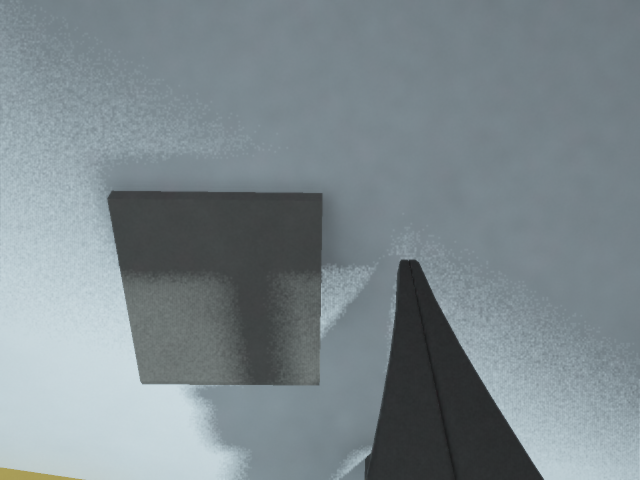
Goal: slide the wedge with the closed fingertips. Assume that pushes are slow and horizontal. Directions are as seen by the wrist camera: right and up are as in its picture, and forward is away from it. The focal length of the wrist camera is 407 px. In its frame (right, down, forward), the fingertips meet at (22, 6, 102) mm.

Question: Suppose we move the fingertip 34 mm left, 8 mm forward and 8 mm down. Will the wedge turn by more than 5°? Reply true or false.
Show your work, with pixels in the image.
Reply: The push goes from (407, 264) to (275, 292).
In the image, it goes mostly left.
The center of mass is at (230, 299).
The push's line passes through the center of mass.
Pushing left, through the center of mass, slides it with almost no turn.
Answer: false
